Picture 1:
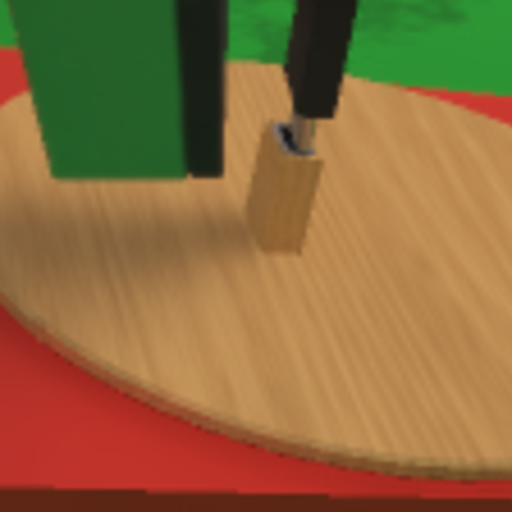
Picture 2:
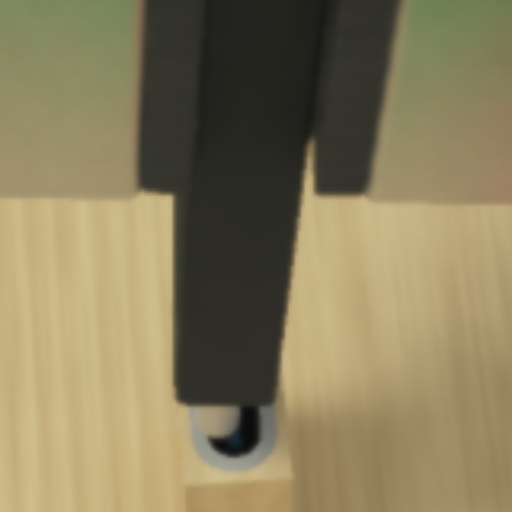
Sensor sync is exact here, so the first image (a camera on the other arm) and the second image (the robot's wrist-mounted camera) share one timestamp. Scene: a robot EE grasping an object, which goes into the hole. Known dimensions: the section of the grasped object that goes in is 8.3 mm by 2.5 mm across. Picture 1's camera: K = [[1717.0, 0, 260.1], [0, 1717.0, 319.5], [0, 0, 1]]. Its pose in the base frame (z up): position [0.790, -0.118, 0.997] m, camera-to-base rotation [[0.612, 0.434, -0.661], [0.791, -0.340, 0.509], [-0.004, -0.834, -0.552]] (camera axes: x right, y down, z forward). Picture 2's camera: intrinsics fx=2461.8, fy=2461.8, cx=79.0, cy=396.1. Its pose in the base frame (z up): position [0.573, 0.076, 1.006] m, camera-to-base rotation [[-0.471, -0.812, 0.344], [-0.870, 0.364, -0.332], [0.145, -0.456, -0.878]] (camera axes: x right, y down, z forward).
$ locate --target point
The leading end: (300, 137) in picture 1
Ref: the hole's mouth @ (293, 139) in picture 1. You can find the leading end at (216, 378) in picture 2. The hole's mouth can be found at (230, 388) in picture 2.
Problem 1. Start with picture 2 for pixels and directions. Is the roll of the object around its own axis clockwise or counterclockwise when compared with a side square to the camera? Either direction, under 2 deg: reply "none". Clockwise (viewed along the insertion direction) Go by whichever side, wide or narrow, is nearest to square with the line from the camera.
Counterclockwise
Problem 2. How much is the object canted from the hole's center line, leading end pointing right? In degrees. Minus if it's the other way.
-3
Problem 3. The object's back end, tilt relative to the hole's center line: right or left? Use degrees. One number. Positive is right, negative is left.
3
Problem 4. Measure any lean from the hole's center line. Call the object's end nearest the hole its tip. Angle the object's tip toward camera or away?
away
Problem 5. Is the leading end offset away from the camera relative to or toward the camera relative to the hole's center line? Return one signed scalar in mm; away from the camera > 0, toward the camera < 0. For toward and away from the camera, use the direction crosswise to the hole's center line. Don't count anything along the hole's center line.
0.4
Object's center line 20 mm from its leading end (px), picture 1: (324, 13)
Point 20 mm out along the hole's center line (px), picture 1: (323, 9)
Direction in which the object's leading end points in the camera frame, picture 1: [-0.15, 0.79, 0.60]
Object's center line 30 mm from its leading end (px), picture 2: (247, 37)
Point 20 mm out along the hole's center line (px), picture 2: (228, 209)
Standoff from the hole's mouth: 0.5 mm
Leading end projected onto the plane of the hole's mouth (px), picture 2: (216, 382)
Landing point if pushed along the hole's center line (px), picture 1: (299, 141)
